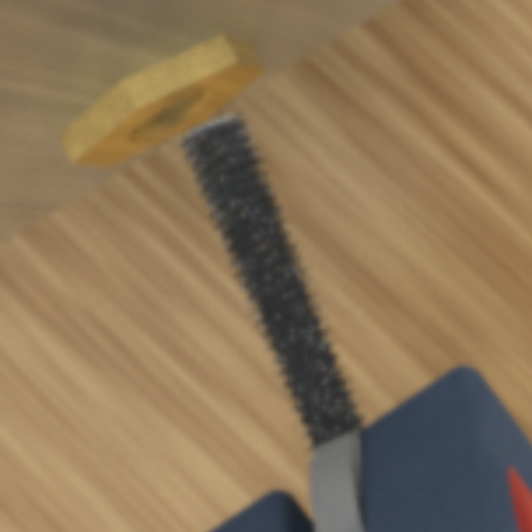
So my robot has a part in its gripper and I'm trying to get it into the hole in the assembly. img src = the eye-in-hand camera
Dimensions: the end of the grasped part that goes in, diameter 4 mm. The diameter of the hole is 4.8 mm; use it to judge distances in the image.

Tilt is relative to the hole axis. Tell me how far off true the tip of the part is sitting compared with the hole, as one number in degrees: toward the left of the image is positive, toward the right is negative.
-6°
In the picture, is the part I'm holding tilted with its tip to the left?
No
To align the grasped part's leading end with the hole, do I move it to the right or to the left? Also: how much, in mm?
left, 2 mm
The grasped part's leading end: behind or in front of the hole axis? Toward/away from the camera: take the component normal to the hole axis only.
in front
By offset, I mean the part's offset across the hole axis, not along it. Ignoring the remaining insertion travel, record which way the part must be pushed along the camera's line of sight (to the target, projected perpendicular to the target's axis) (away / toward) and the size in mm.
Away, 2 mm
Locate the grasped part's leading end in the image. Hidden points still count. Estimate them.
(210, 126)
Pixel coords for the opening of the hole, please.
(171, 116)
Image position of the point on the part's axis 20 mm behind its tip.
(358, 485)
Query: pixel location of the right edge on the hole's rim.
(210, 95)
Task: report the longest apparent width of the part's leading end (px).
75 px
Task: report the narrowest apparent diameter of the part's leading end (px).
10 px
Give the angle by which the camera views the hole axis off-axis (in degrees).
78 deg
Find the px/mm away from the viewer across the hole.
3.7
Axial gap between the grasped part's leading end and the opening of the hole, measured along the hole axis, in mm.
2 mm
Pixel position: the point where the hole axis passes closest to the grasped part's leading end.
(188, 147)
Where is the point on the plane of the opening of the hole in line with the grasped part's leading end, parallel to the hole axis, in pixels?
(193, 94)
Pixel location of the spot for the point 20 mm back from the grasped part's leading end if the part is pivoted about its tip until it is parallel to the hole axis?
(396, 466)
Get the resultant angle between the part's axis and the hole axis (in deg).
7 deg
